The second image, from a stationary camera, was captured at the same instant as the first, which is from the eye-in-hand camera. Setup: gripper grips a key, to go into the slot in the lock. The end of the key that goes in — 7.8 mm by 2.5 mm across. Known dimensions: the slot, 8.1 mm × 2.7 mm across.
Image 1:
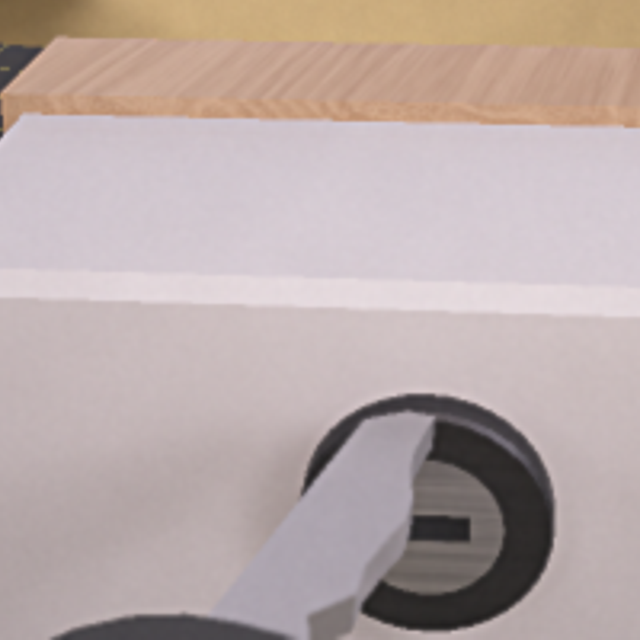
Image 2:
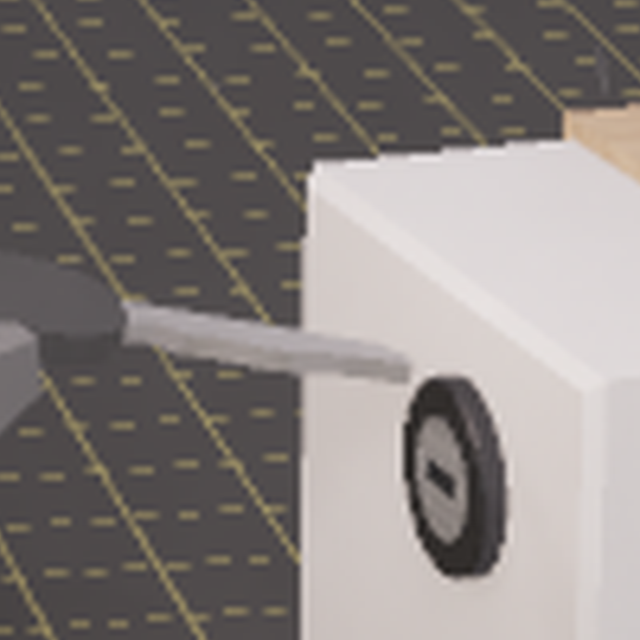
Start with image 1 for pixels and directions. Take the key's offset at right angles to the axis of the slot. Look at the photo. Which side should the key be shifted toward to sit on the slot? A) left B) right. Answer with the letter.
B
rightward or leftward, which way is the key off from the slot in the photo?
leftward
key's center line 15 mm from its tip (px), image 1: (358, 517)
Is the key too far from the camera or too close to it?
Too close to the camera, by 13.0 mm.
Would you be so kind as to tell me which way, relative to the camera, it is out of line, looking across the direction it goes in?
Toward the camera
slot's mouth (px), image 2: (441, 479)
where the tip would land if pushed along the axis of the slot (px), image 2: (444, 367)
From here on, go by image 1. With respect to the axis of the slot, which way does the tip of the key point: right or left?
right
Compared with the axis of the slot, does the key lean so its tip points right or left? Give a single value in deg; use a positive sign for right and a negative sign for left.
14
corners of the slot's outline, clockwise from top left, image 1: (379, 512), (471, 516), (471, 542), (380, 538)
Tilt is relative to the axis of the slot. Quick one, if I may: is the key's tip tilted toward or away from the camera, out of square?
Away
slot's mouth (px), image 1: (425, 527)
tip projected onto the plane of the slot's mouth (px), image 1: (423, 397)
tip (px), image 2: (409, 371)
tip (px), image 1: (419, 428)
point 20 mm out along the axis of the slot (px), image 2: (271, 501)
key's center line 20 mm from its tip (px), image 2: (230, 341)
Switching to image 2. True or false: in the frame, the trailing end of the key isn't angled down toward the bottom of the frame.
True
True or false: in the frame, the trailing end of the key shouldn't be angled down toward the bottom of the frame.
False
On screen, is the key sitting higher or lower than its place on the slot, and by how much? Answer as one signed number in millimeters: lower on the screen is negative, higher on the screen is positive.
+12.2 mm
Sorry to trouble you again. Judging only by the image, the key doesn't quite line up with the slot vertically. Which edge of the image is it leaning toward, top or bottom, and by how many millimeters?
Top, 12.2 mm
